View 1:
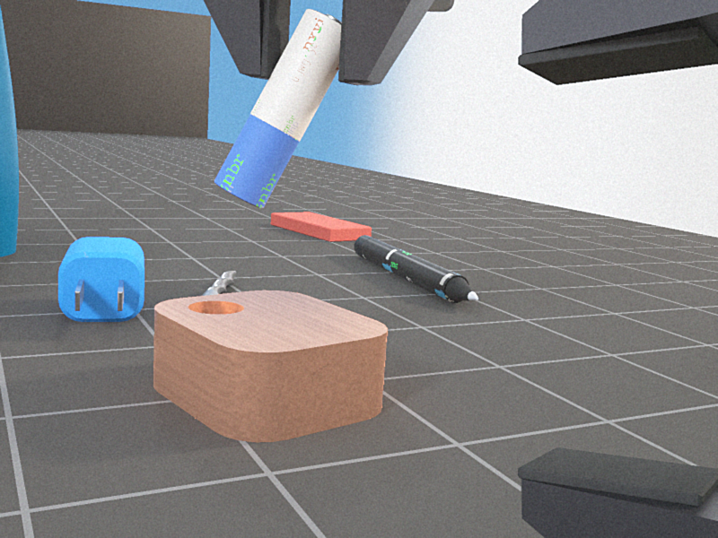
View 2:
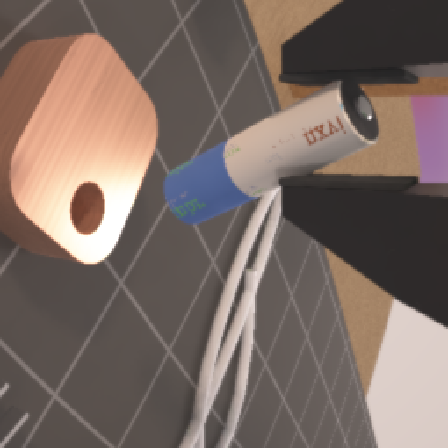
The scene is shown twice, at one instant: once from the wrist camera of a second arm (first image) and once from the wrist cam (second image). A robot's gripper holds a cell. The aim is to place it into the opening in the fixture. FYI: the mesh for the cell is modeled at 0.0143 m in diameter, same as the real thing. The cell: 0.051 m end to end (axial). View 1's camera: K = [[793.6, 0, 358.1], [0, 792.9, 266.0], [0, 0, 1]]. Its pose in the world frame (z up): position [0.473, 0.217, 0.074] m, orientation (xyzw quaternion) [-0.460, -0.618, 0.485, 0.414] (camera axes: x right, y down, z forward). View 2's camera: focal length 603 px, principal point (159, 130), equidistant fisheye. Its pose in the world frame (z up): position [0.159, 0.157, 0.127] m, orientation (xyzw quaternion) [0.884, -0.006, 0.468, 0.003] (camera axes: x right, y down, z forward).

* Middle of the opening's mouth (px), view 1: (216, 307)
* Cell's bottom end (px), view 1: (238, 195)
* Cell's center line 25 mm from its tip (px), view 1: (284, 110)
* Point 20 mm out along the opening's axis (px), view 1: (218, 233)
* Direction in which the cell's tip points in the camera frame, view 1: [-0.49, 0.87, 0.09]
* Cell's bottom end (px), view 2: (185, 196)
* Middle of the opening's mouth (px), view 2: (88, 208)
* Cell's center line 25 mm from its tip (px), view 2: (264, 157)
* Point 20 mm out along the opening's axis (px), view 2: (149, 214)
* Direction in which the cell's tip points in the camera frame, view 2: [-0.64, 0.40, 0.66]
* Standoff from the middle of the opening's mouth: 31 mm
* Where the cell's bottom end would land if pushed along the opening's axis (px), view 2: (88, 189)
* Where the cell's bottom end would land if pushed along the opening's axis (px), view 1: (234, 309)

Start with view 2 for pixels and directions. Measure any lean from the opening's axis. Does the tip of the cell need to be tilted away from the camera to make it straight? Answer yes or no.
no

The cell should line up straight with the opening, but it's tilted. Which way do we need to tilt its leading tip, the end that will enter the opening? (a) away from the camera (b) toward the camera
b

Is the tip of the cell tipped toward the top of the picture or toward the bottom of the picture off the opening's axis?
Down

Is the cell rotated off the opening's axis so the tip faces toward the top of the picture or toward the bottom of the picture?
Down

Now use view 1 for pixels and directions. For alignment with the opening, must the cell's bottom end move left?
Yes

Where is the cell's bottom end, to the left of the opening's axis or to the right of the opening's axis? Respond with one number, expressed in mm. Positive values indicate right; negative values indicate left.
5
